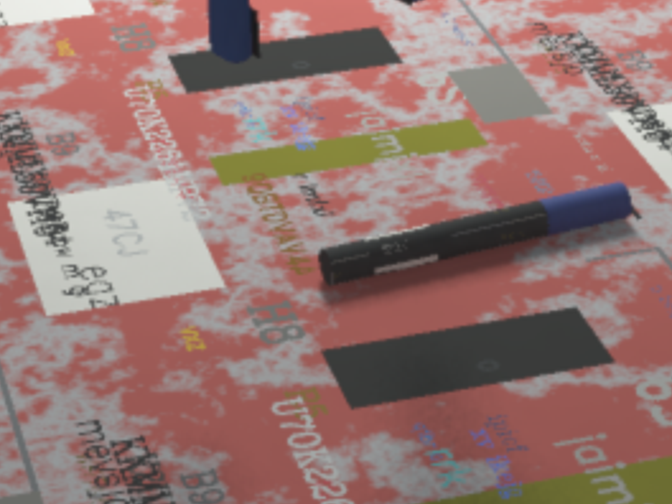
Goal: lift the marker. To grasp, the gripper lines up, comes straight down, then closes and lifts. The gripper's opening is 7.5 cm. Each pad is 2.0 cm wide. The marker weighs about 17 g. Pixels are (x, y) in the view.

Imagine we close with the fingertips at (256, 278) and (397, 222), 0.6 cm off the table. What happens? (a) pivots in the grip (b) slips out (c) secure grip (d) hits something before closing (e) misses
b
